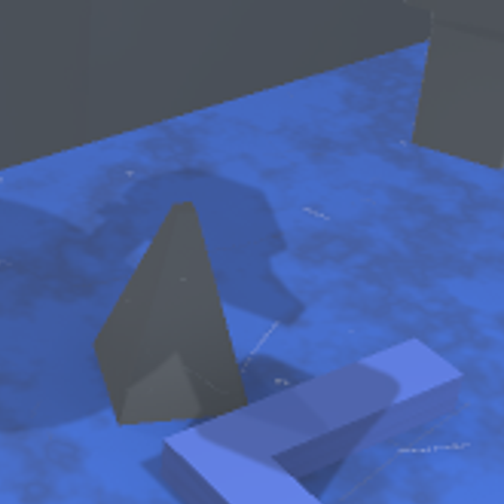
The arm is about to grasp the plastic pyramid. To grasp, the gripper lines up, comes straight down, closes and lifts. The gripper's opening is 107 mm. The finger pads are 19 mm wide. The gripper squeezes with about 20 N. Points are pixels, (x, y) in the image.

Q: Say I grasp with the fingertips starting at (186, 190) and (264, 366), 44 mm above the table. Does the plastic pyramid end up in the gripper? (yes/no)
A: yes
